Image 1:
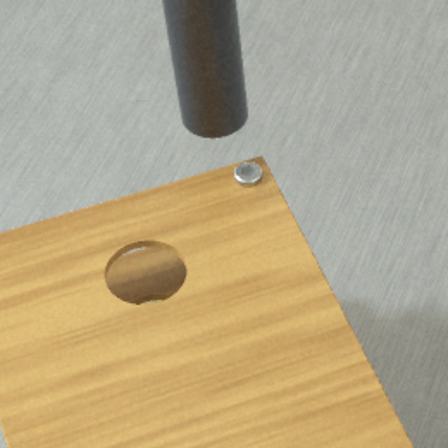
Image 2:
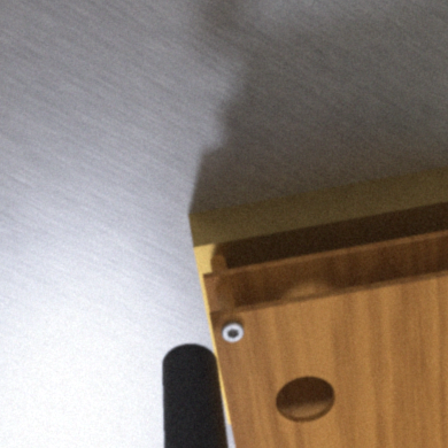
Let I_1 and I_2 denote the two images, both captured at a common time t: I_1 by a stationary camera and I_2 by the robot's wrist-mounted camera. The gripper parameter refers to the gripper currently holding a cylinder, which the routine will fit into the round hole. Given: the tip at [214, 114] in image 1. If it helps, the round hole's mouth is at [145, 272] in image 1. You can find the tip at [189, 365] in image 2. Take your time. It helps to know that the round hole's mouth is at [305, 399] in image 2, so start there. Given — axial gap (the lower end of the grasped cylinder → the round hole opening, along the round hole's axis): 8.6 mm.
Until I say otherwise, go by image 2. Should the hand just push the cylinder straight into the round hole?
No. Shift the cylinder 2.99 cm right and 2.87 cm to the far side. Then slide it straight in.
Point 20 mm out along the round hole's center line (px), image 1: [134, 210]
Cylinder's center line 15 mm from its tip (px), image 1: [207, 63]
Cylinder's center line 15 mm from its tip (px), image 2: [192, 406]
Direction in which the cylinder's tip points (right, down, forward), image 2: [0.01, -0.45, 0.89]
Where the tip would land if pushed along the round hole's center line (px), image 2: [187, 344]
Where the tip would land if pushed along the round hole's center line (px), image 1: [217, 141]
